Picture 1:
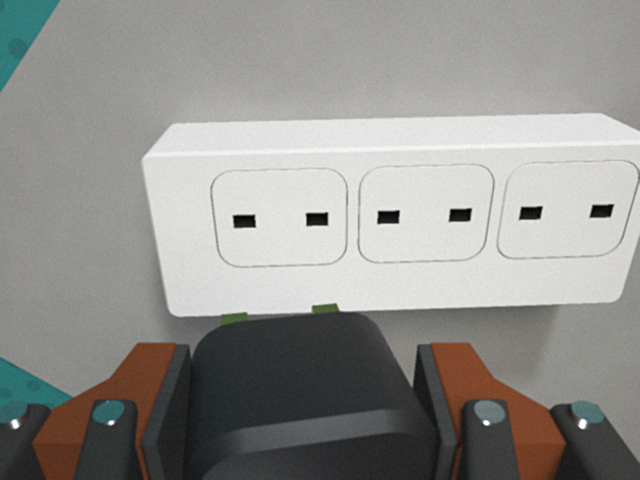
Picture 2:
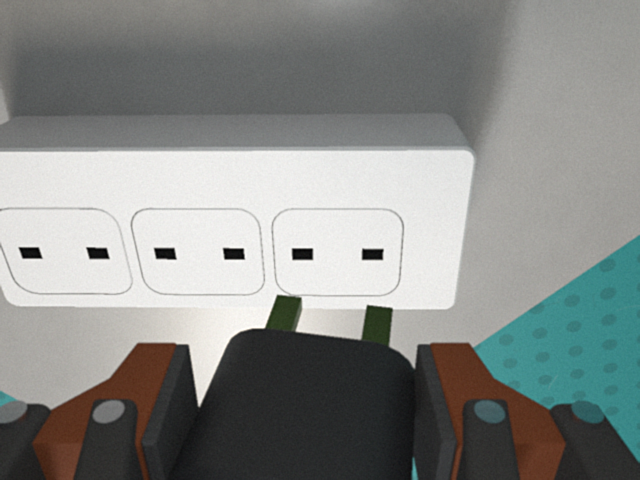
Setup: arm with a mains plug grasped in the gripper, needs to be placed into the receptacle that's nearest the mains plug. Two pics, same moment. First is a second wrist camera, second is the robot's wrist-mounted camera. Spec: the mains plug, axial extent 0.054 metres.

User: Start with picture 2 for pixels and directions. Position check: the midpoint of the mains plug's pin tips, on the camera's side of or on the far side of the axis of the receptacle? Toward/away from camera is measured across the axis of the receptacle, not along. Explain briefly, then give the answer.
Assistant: Picture 2: tip at [334, 305], receptacle at [337, 254]
Picture 1: tip at [279, 314], receptacle at [280, 220]
Let g be the gap along the axis, d the offset away from picture 2's camera, and s the offset to the right in picture 2
s ≈ -0.7 mm
In picture 2 it looks 12.4 mm out along the axis: 0.52 g + 0.85 d = 12.4
In picture 1 it looks 23.2 mm out along the axis: 0.43 g - 0.9 d + 0.1 s = 23.2
Solving: g = 37.1 mm, d = -8.1 mm
So: camera's side

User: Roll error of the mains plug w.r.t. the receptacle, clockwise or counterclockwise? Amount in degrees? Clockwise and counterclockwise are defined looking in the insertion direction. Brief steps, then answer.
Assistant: Across its tip, its midline runs from [277, 298] to [392, 312]
Matched to the receptacle, that would run from [278, 299] to [392, 311]
So it's rolled about 1° clockwise
So: clockwise, 1°

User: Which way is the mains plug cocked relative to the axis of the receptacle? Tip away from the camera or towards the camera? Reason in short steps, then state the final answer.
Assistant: Tip at [334, 305]
30 mm back along its center line: [310, 408]
If it were straight, that would be at [332, 400]
The difference has a component of 10.7 px away from the camera
At about 3.62 px/mm, that's 10.7 / 3.62 = 3.0 mm
Its back end leans asin(3.0 / 30) = 6° that way, so its tip points towards the camera
So: towards

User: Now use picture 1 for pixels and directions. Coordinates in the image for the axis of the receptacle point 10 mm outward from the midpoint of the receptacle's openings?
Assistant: [279, 235]

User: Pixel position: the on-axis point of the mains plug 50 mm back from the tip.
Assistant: [314, 471]

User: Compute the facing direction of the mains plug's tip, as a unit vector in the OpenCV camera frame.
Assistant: [-0.18, -0.36, 0.91]

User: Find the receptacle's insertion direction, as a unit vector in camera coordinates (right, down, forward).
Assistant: [-0.03, -0.46, 0.89]

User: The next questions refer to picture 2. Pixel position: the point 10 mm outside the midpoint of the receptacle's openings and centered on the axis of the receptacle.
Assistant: [337, 272]

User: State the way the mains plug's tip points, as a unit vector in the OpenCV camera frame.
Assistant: [0.18, -0.57, 0.80]

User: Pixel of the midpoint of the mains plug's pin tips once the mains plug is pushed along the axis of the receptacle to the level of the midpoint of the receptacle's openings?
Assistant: [335, 231]

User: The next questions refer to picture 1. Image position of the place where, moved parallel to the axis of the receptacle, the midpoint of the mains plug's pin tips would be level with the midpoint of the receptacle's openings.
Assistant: [284, 244]

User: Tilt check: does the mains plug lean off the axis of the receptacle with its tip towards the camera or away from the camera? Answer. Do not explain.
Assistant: away

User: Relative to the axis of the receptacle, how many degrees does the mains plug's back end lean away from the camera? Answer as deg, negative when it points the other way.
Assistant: -7
